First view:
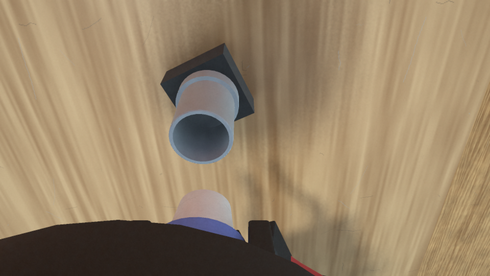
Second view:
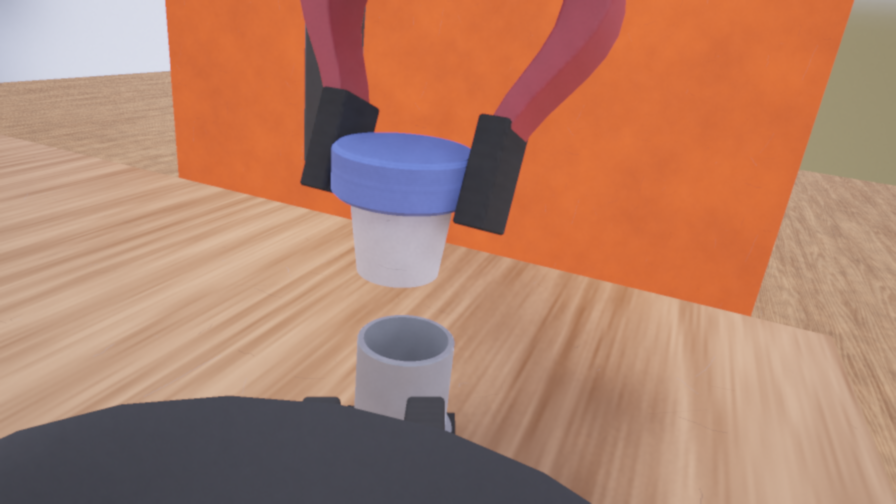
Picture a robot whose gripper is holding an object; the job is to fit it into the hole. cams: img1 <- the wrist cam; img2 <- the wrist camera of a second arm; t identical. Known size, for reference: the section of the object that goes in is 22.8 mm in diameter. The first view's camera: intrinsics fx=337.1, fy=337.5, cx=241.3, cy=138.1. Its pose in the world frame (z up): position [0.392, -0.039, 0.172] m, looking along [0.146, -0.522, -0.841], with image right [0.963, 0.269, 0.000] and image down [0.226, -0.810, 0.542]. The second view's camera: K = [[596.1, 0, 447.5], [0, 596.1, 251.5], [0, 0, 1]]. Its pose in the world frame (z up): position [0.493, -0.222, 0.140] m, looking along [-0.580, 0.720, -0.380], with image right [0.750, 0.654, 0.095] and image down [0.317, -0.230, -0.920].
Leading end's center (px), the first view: (204, 209)
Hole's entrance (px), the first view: (201, 138)
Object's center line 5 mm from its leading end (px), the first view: (203, 219)
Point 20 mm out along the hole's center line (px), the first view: (195, 168)
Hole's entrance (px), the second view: (406, 337)
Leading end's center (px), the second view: (397, 270)
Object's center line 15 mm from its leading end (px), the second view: (401, 210)
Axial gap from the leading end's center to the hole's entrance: 27 mm
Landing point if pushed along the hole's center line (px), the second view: (391, 364)
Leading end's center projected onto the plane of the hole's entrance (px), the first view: (210, 165)

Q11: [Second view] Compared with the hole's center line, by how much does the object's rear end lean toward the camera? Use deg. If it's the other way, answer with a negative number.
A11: 0

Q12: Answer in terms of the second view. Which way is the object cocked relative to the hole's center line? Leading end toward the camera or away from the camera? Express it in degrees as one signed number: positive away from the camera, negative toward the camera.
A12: 0

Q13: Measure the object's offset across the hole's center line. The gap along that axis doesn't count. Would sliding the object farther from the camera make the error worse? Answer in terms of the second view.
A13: No

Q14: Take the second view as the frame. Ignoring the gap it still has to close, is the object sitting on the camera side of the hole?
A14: Yes
